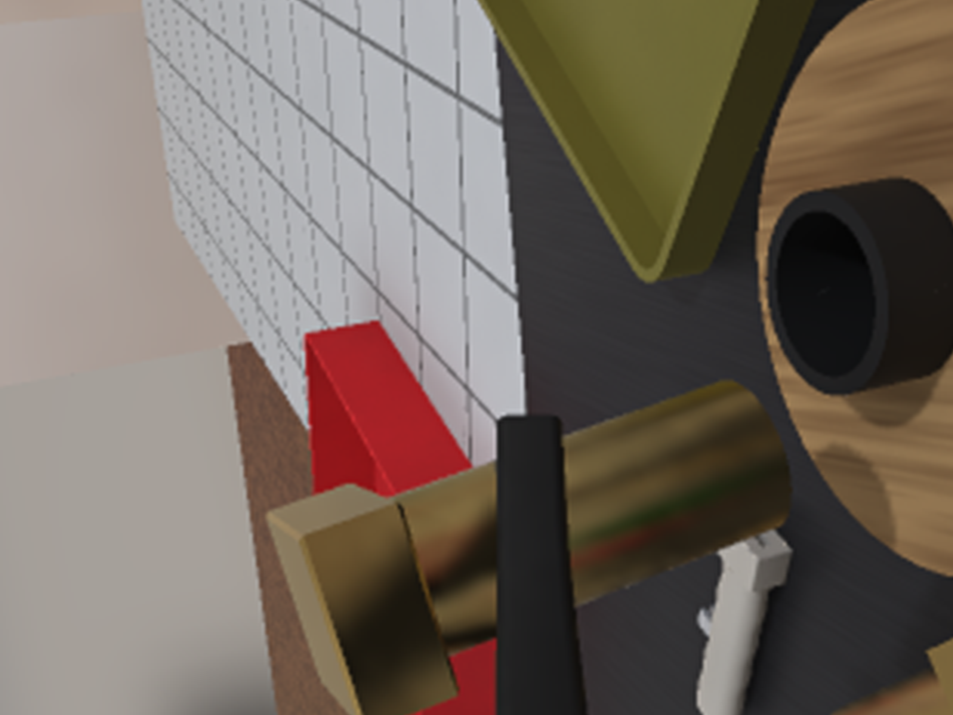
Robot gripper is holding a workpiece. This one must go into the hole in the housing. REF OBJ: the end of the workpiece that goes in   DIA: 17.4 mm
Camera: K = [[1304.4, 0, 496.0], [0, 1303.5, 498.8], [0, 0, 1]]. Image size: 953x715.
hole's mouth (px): [823, 294]
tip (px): [745, 455]
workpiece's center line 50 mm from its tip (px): [320, 613]
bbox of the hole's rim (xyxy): [776, 210, 875, 376]
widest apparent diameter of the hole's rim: 167 px
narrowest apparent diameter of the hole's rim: 97 px
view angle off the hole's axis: 56 degrees
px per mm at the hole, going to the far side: 5.4
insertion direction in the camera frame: [0.92, -0.21, 0.32]
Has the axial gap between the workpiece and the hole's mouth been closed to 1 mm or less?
no
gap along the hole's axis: 10 mm
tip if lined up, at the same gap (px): [745, 310]
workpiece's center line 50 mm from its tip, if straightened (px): [308, 558]
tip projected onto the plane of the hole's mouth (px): [820, 437]
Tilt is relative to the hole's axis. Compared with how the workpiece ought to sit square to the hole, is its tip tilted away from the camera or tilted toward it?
Toward it
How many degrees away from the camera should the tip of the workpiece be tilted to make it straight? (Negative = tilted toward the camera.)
2°
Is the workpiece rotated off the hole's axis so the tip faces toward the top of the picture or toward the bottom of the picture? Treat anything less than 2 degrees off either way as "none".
up
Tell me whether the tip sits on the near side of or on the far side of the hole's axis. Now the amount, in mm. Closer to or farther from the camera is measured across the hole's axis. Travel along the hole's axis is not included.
far side, 6 mm
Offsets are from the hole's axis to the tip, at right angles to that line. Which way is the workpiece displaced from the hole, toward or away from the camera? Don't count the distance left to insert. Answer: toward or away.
away
